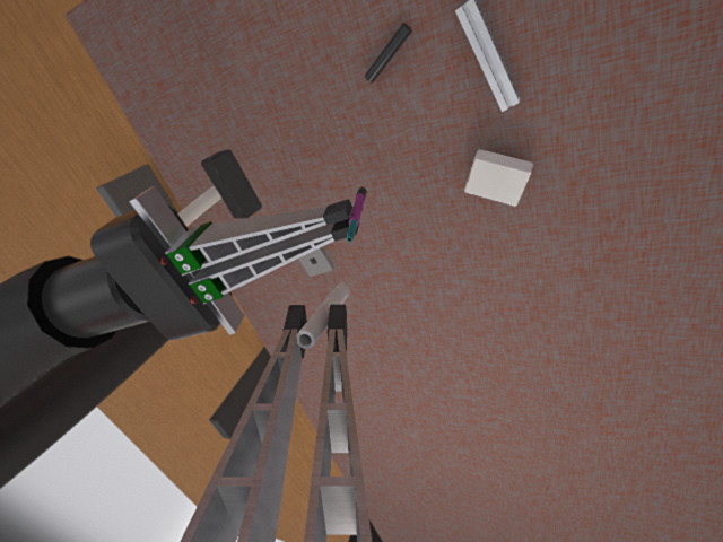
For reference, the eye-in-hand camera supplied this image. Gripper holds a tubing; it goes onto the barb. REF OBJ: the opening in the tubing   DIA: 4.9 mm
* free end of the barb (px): [349, 239]
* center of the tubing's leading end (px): [342, 290]
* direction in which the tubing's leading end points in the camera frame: [0.22, -0.31, 0.93]
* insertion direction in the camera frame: [0.10, -0.55, 0.83]
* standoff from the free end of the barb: 33.3 mm
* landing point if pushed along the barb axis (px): [350, 255]
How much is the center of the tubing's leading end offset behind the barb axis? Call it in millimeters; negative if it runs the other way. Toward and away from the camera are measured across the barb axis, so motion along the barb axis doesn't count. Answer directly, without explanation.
10.0
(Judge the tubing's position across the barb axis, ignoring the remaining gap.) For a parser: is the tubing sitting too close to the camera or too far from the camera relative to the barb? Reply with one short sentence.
It is too far from the camera.
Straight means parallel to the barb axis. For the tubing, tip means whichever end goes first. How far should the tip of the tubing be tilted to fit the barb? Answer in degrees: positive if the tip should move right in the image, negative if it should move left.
-10.2°
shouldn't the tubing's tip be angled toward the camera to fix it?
yes
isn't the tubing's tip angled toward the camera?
no
